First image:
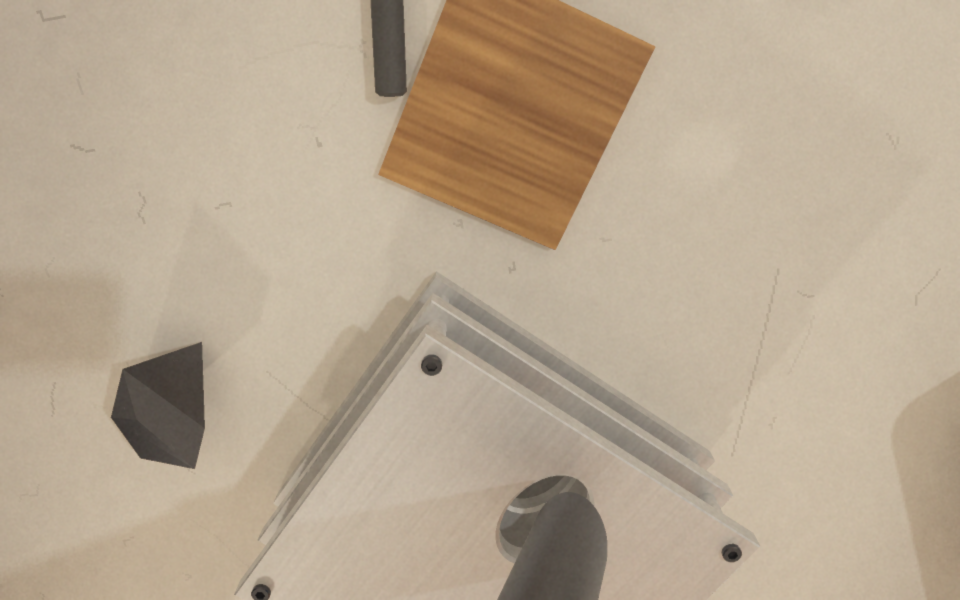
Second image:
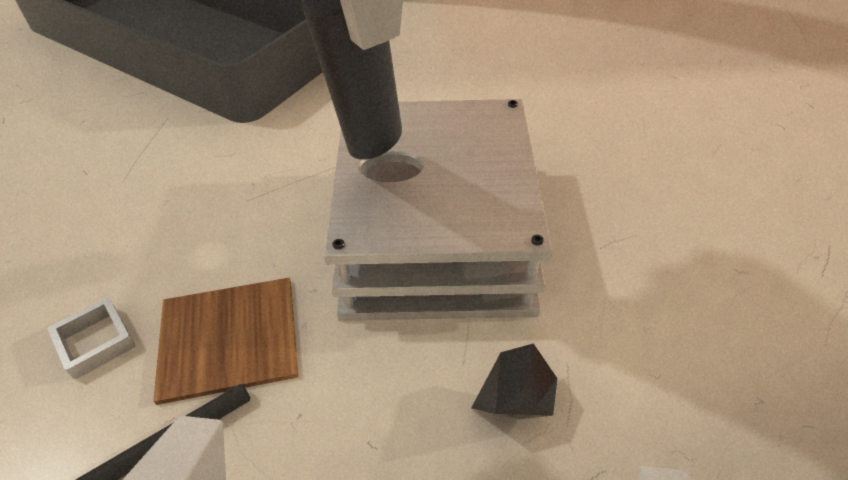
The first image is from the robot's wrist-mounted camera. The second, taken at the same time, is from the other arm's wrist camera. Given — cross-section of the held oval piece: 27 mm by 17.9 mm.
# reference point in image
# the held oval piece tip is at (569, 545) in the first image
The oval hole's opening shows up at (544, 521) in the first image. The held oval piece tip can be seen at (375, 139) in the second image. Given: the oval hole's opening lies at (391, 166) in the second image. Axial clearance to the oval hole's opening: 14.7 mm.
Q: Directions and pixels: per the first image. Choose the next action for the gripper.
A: Tilt the held oval piece's back end 13° to the right and 15° further from the camera, pivoting on its tip. Turn it 35° clockwise, as seen from its back end. Shift the held oval piece 5 mm to the left and 3 mm further from the camera. Then guide it straight in.
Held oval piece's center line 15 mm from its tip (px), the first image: (559, 575)
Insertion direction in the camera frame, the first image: [0.00, -0.35, 0.94]
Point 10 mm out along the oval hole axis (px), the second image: (389, 149)
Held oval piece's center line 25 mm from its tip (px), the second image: (367, 107)
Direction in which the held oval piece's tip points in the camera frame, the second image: [0.05, 0.37, 0.93]
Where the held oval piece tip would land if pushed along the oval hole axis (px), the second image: (377, 164)
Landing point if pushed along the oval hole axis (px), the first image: (563, 507)
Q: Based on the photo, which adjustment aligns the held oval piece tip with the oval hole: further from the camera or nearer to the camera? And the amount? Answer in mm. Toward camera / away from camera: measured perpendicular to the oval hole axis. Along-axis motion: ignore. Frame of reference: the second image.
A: Nearer, 2 mm
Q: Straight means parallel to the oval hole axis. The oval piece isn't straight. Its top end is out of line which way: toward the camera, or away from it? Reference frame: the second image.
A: toward
